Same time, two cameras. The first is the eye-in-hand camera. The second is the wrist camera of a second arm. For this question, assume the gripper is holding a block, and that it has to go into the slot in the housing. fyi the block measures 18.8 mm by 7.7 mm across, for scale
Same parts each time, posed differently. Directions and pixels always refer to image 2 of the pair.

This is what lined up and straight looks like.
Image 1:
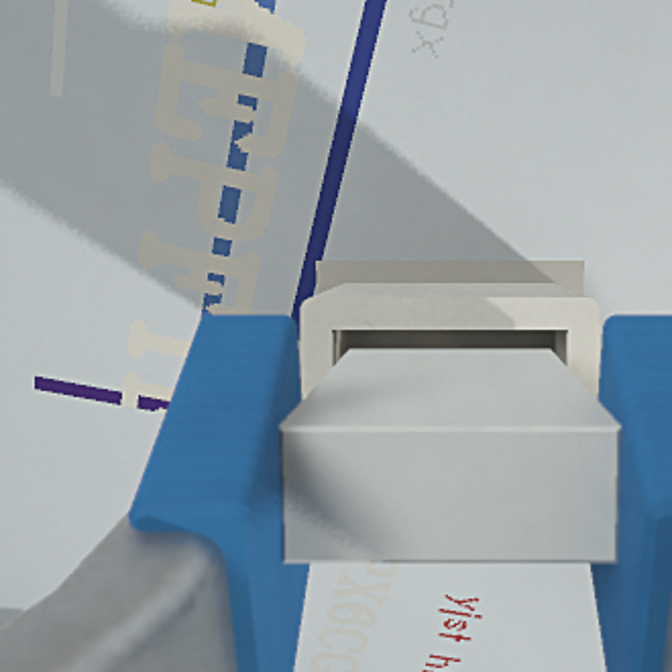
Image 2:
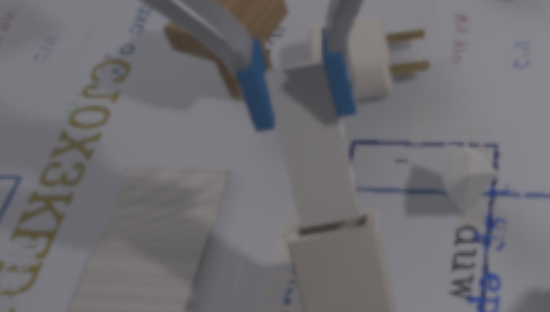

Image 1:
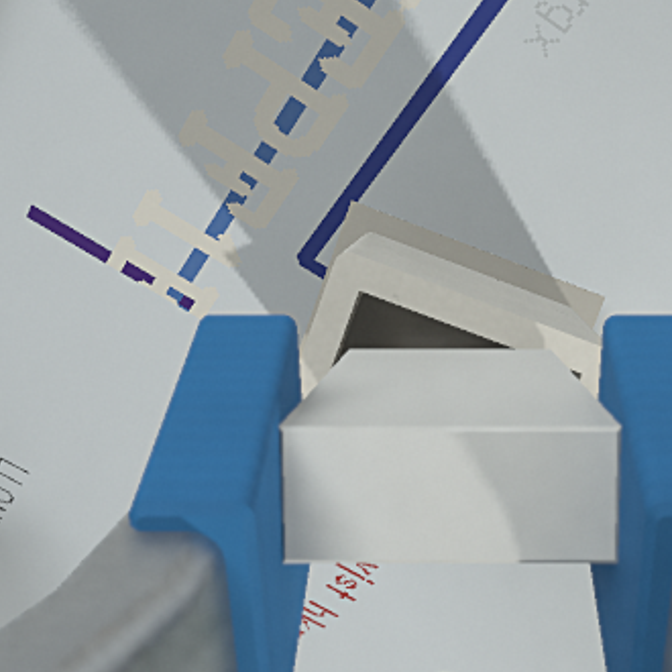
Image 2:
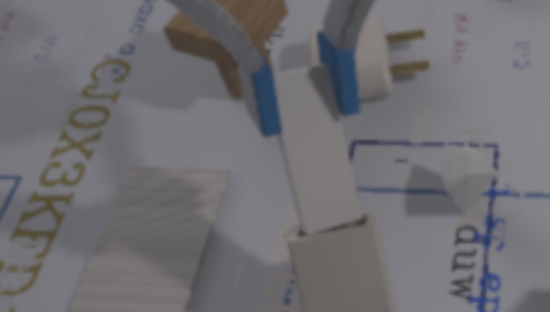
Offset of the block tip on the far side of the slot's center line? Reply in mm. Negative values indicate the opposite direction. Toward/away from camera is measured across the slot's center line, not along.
-0.2

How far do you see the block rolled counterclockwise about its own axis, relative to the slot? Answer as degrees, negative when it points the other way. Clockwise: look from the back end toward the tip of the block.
21

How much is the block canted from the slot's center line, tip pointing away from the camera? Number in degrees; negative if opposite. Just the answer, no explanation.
-3

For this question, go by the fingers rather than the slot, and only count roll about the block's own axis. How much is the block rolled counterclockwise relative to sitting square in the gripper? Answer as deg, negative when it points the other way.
0
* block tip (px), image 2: (332, 224)
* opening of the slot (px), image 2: (332, 225)
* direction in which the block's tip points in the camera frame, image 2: [0.19, 0.95, 0.25]

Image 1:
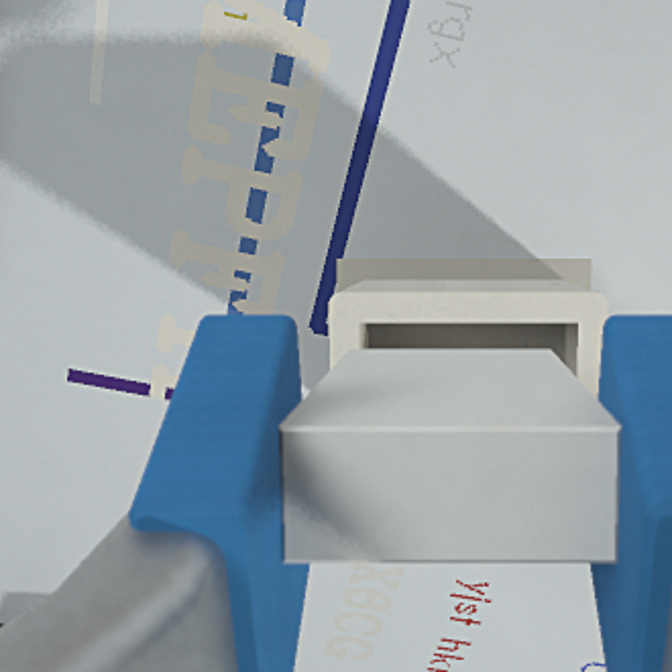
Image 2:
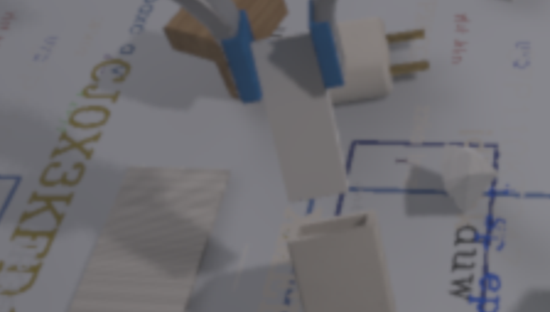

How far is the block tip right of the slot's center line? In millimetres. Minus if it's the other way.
-1.9

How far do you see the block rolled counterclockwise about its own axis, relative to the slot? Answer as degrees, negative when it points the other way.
0

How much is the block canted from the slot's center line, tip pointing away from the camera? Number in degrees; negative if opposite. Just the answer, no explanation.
0

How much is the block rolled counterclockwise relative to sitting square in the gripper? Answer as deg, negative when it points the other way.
0
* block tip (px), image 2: (319, 194)
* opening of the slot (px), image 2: (332, 225)
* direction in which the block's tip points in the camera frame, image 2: [0.17, 0.94, 0.29]

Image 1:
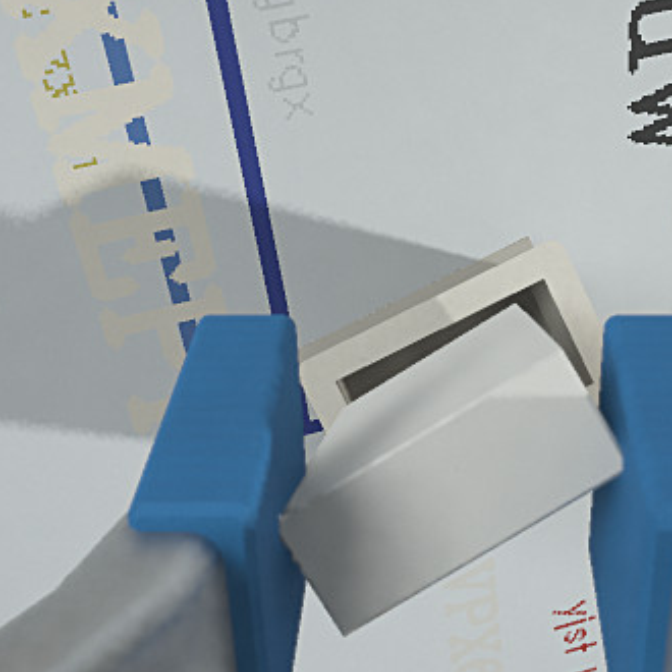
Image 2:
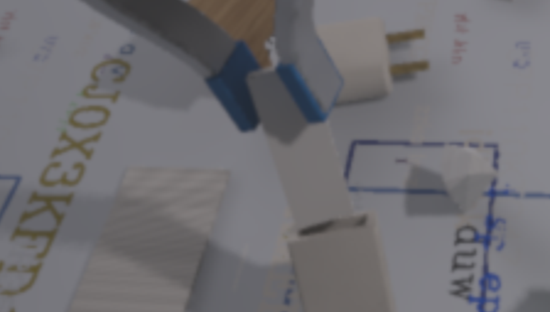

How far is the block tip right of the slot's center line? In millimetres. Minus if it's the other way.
-1.7

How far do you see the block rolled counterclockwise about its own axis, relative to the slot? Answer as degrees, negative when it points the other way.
5

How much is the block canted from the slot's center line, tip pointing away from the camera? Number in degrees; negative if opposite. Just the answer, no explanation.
3

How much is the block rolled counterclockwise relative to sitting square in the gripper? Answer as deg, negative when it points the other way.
31
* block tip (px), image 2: (325, 217)
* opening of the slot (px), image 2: (332, 225)
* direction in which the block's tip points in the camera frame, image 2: [0.23, 0.91, 0.35]
